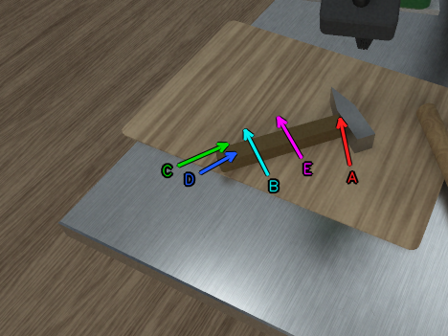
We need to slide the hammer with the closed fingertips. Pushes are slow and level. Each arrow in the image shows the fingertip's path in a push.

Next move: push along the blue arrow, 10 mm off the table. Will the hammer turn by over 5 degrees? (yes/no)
no
